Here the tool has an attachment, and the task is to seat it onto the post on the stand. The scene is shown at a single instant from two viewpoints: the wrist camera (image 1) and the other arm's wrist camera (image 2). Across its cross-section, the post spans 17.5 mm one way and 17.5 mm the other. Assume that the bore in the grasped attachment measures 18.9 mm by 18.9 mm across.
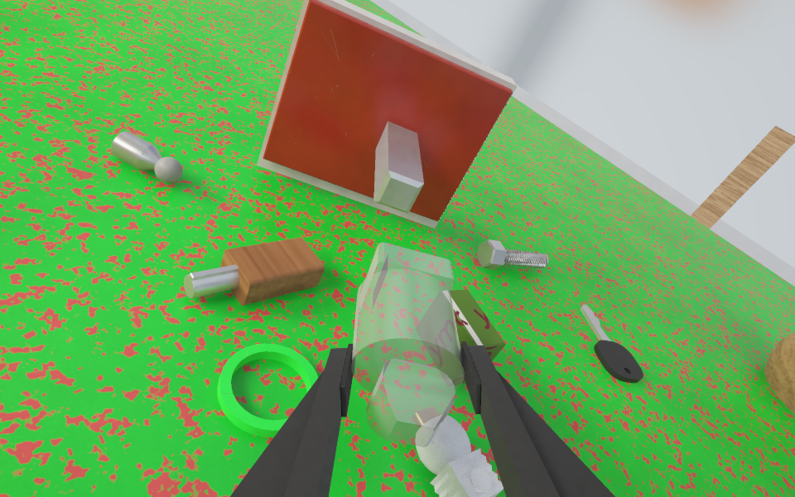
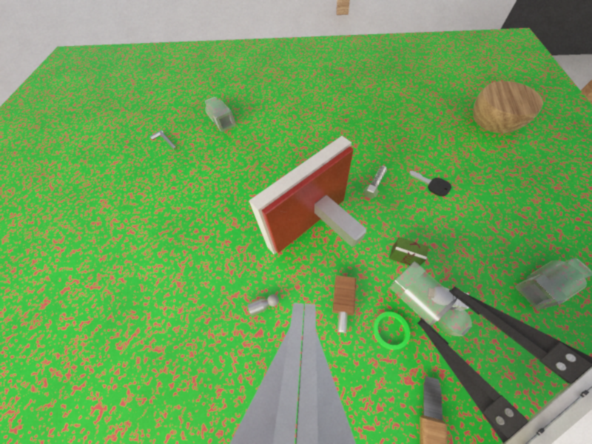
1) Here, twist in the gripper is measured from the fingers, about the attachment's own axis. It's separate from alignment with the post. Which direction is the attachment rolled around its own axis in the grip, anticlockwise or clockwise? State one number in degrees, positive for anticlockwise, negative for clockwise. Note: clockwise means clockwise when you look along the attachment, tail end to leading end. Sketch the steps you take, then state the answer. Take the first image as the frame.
Across its leading end, its midline runs from (368, 270) to (438, 288)
Square in the fingers, that would run from (367, 280) to (441, 279)
So it's rolled about 18° clockwise
Answer: -18
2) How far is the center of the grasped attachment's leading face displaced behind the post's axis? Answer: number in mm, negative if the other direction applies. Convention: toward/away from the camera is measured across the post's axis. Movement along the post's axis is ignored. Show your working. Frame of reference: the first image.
The first image: leading end at (404, 279), post at (398, 194)
The second image: leading end at (401, 274), post at (360, 239)
Let g be the gap along the axis, d the offset away from the first image's camera, and s the offset to the right in the first image
s ≈ 0.7 mm
In the first image it looks 31.8 mm out along the axis: 0.51 g + 0.86 d = 31.8
In the second image it looks 51.3 mm out along the axis: 0.98 g + 0.19 d = 51.3
Solving: g = 51.0 mm, d = 6.7 mm
Answer: +6.7
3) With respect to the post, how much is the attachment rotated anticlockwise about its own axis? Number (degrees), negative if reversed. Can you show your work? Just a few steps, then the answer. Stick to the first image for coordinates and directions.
Across its leading end, its midline runs from (368, 270) to (438, 288)
Matched to the post, that would run from (369, 268) to (437, 290)
So it's rolled about 5° anticlockwise
Answer: +5
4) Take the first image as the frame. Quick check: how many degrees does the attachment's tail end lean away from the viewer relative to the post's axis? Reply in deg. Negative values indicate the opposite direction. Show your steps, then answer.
Leading end at (404, 279)
50 mm back along its center line: (408, 385)
If it were straight, that would be at (409, 391)
The difference has a component of 5.9 px toward the viewer
At about 2.15 px/mm, that's 5.9 / 2.15 = 2.7 mm
Its tail end leans asin(2.7 / 50) = 3° that way, so its leading end points away from the viewer
Answer: -3
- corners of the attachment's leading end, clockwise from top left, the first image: (379, 240), (452, 259), (426, 314), (358, 298)
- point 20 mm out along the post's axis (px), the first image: (399, 219)
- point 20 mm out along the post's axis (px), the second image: (375, 252)
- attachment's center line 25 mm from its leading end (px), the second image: (423, 294)
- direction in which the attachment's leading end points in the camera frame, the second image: [-0.63, -0.64, 0.44]
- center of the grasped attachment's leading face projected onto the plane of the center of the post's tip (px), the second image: (361, 239)
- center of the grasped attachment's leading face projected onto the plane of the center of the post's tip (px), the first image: (400, 207)
